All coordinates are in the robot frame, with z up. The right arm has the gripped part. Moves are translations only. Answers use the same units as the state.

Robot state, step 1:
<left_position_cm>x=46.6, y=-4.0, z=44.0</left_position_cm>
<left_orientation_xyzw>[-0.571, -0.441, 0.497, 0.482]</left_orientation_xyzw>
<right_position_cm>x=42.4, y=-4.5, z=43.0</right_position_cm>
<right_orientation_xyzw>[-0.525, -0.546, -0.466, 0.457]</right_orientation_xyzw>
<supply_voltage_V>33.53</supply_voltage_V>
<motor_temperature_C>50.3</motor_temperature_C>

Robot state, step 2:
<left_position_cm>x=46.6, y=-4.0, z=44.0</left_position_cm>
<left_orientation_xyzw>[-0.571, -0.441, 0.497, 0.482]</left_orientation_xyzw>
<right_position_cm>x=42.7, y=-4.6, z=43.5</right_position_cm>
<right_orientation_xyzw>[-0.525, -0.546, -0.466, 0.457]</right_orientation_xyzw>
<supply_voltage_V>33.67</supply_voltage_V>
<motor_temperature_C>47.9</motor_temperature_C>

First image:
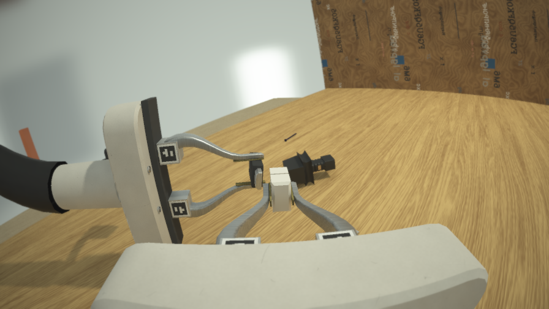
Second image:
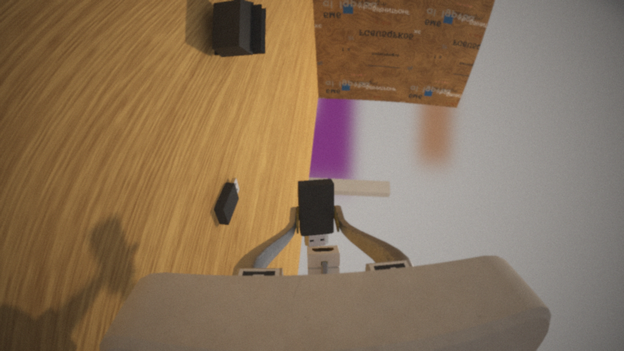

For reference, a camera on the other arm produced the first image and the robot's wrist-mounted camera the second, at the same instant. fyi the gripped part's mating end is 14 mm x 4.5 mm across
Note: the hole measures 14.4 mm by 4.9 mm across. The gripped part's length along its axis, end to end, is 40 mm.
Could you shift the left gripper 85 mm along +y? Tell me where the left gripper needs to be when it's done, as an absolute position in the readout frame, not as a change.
x=46.6, y=4.5, z=44.0
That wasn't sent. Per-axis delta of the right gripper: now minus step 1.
x=0.3, y=-0.1, z=0.5
